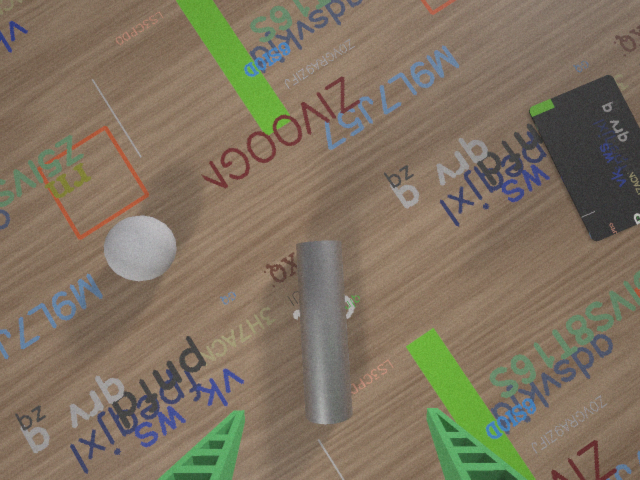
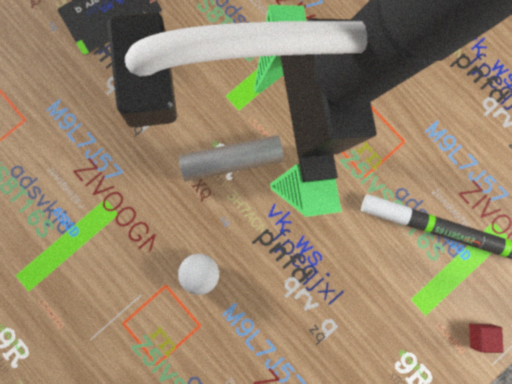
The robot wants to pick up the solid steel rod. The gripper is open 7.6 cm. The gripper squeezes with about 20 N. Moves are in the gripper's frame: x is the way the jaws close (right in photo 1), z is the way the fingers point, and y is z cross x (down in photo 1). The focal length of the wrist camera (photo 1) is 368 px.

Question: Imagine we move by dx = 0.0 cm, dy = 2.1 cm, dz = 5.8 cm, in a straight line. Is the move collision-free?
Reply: No

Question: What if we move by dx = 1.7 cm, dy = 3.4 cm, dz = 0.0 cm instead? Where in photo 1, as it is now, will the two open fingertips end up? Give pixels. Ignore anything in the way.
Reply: (288, 479) and (461, 477)

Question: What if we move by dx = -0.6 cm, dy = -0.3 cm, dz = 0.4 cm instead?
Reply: (231, 404) and (410, 402)

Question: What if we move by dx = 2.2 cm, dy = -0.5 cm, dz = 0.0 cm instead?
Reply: (297, 404) and (481, 402)

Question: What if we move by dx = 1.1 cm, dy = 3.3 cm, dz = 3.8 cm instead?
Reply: (283, 416) and (424, 414)
